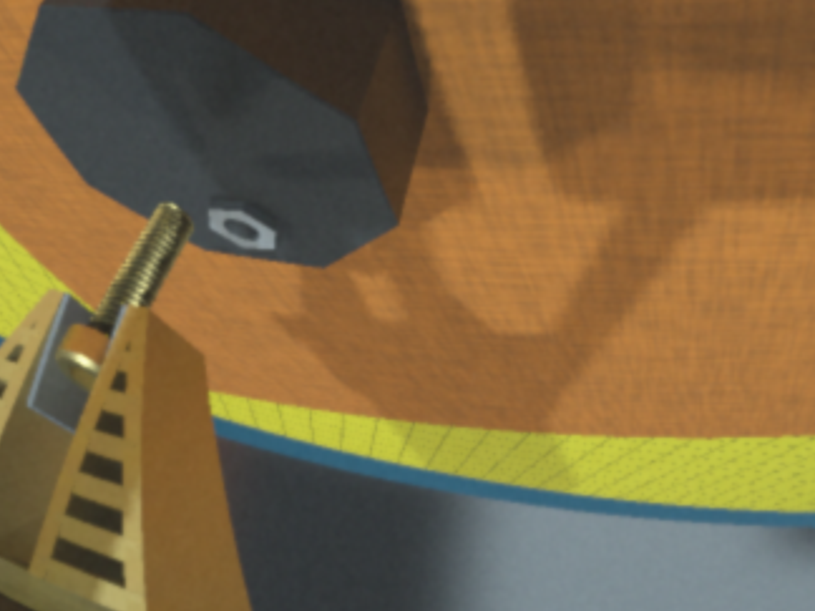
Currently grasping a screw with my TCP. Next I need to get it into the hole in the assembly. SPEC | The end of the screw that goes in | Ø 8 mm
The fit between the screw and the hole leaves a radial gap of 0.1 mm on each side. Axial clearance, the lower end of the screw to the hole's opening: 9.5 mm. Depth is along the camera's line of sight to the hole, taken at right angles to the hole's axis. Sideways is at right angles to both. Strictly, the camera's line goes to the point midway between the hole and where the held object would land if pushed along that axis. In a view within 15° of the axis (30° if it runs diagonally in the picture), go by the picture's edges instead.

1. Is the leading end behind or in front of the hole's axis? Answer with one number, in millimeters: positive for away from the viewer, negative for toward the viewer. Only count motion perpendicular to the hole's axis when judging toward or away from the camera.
-14.4
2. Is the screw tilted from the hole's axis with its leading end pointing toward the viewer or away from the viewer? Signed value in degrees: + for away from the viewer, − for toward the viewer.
+10
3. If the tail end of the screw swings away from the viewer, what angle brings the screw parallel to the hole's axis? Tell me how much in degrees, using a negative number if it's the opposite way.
+10
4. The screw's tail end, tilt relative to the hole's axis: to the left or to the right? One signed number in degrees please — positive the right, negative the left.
-8
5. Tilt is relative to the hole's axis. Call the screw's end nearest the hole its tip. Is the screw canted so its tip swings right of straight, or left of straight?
Right
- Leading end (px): (176, 217)
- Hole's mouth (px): (241, 230)
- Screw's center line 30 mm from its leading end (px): (100, 352)
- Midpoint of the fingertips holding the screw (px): (125, 322)
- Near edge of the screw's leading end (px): (180, 206)
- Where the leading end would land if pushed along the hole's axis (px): (193, 173)
